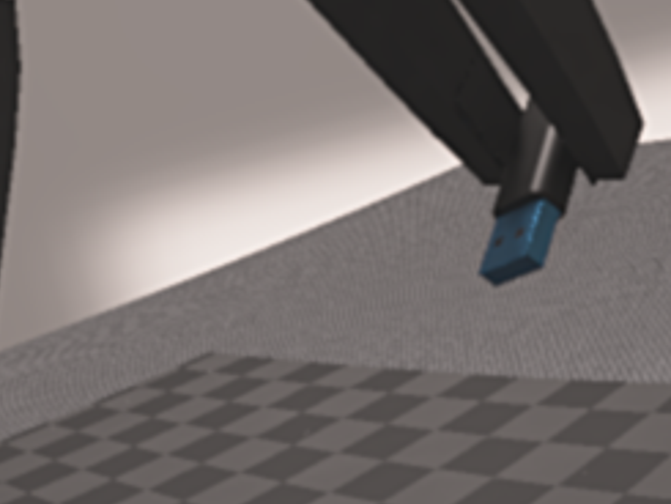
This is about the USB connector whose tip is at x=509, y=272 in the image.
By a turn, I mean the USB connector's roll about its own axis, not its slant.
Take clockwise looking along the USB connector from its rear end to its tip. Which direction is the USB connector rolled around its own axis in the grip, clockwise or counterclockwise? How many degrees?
clockwise, 18°
